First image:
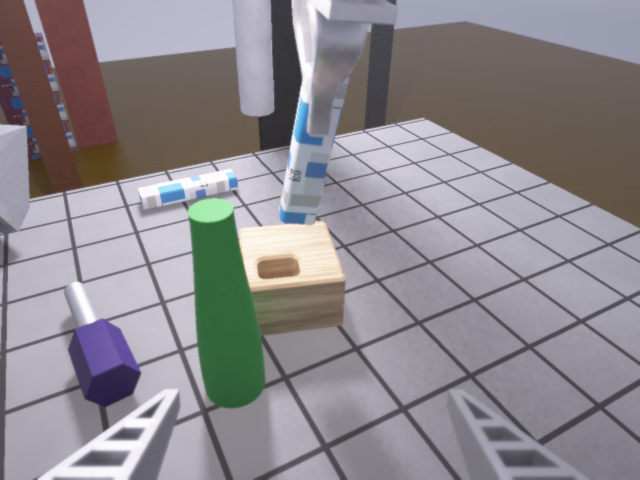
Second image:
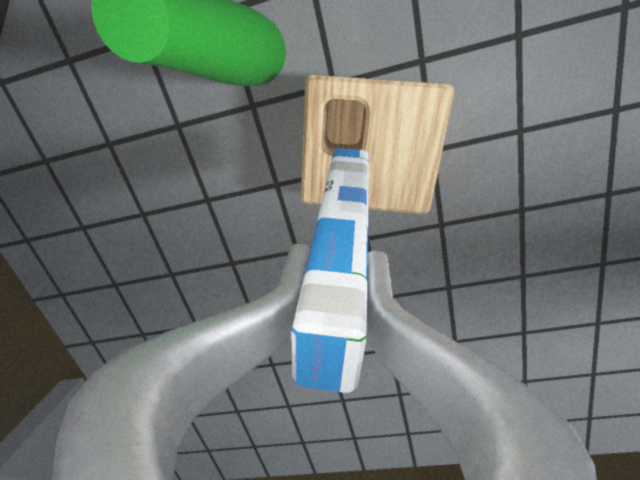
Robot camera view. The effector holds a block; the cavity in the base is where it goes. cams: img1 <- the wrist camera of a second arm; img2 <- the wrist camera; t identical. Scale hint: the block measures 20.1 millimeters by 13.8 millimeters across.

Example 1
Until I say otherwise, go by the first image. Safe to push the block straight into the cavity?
Not yet. Swing the block's rear end 11 degrees left, pivoting on its leading end. Shift the block 11.7 mm left and 5.6 mm towards the camera. Then guide it straight in.
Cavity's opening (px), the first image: x=278, y=266
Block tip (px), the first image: x=296, y=218
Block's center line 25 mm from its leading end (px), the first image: x=304, y=181
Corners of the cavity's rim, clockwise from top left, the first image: x=255, y=258, x=296, y=254, x=301, y=273, x=258, y=278
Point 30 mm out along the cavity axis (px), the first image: x=276, y=224
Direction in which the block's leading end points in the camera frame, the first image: [-0.20, 0.81, 0.55]
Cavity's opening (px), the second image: x=343, y=129
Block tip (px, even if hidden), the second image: x=348, y=172
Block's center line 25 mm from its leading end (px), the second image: x=345, y=204
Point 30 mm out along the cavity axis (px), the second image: x=340, y=140
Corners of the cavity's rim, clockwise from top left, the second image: x=323, y=98, x=367, y=101, x=361, y=159, x=320, y=155
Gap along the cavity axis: 29.9 mm
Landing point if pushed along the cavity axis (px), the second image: x=349, y=156
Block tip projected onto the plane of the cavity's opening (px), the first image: x=297, y=259
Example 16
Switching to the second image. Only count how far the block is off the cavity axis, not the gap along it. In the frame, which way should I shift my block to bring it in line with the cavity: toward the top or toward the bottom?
top
